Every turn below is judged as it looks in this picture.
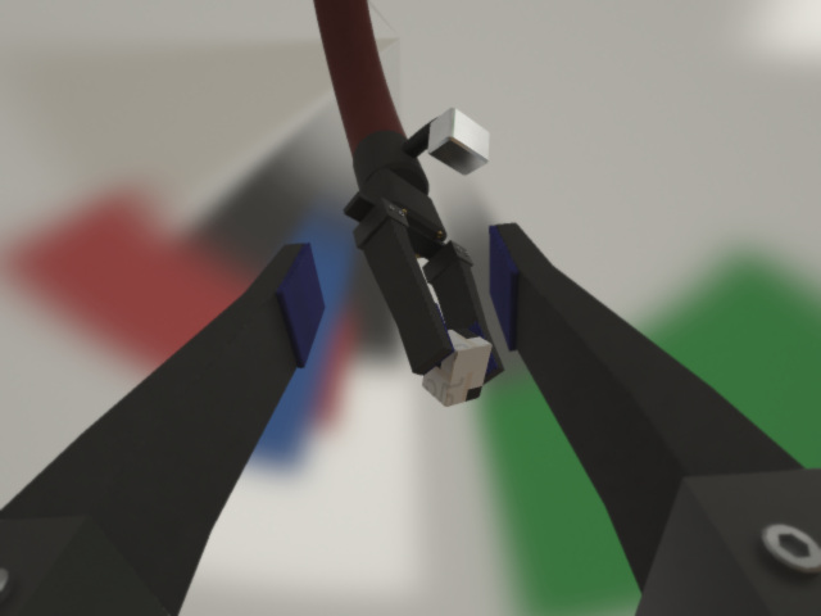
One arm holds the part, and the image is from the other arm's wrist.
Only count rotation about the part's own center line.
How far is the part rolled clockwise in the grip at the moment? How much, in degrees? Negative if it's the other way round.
-23
